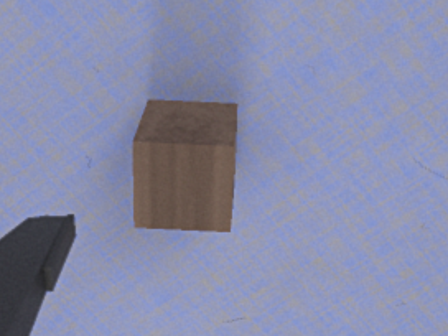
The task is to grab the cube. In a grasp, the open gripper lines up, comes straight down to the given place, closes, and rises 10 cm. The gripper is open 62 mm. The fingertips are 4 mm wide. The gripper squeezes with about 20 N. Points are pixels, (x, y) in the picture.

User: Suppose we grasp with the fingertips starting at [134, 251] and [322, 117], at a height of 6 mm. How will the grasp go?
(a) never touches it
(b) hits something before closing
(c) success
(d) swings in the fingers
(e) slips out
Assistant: e
